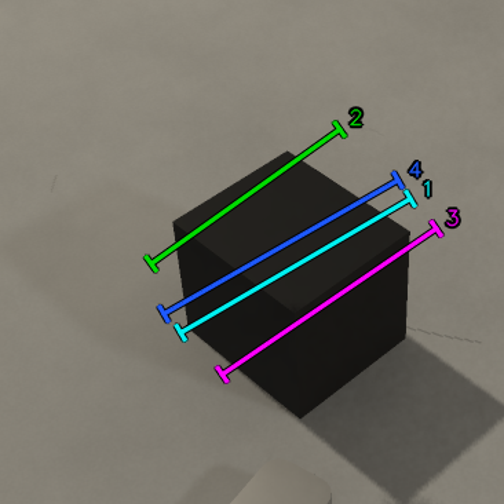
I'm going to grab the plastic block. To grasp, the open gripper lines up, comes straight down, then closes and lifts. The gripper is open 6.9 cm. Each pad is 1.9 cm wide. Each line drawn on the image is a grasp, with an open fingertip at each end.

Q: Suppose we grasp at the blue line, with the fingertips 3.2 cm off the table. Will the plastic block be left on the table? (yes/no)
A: no
